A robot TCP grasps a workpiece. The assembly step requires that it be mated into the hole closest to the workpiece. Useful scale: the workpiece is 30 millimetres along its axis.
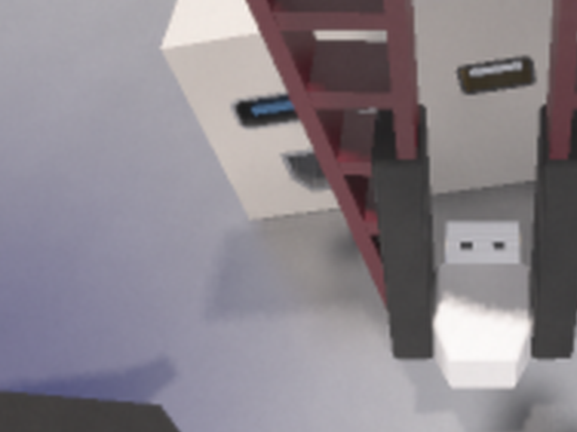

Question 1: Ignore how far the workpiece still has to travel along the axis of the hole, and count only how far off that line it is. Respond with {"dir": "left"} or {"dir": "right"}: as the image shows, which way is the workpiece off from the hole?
{"dir": "left"}

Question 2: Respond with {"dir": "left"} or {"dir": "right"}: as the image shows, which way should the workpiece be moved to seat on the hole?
{"dir": "right"}

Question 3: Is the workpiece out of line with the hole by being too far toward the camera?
No

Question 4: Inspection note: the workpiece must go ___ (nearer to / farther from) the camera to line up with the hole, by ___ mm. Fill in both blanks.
Nearer to, 5 mm

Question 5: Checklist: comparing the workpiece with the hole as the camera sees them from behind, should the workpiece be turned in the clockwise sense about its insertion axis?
No

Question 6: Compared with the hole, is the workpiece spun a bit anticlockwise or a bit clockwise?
clockwise
